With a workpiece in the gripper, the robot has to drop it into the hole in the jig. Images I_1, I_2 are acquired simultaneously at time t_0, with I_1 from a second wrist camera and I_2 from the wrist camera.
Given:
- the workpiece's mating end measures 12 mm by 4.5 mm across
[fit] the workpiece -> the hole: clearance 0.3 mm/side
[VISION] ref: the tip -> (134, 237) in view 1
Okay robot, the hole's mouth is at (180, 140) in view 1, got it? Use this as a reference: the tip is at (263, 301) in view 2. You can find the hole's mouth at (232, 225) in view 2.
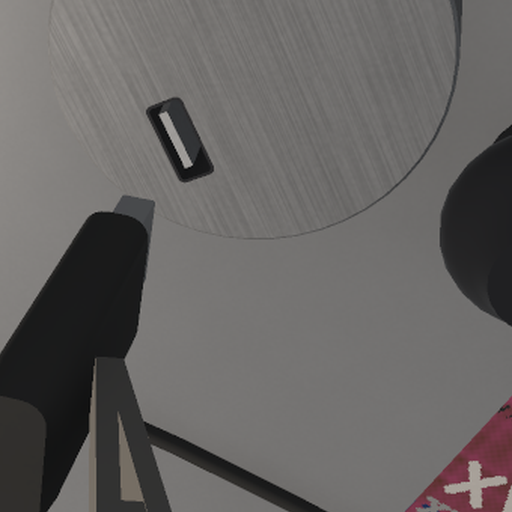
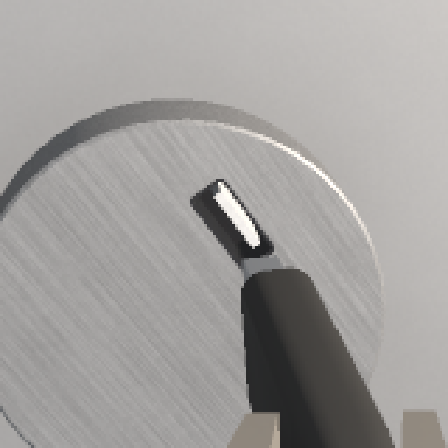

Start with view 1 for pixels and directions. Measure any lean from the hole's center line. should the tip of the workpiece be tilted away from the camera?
no
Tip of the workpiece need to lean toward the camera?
Yes
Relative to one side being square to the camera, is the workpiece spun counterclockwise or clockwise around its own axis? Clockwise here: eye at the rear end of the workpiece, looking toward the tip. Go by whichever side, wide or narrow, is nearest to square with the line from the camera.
counterclockwise
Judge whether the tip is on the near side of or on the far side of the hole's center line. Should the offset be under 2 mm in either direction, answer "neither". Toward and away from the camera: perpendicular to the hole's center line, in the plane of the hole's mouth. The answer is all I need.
neither
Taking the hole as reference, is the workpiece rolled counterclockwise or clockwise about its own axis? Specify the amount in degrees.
clockwise, 31°
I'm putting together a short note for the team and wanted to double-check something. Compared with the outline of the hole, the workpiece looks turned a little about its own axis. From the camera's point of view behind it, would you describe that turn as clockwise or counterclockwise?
Clockwise
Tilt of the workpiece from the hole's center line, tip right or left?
right
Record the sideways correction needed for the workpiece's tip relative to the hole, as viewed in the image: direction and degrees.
Left, 3°
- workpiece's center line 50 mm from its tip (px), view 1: (18, 445)
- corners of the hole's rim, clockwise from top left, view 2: (191, 201), (221, 180), (272, 248), (244, 269)
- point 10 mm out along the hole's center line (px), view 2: (240, 245)
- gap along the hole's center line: 31.2 mm
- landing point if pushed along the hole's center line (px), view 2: (236, 230)
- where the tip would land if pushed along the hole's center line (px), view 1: (178, 135)
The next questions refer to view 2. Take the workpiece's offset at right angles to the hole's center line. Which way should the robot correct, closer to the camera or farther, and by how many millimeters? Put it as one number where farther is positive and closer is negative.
-0.8 mm
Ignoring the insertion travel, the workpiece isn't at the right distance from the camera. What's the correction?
Bring it closer to the camera.
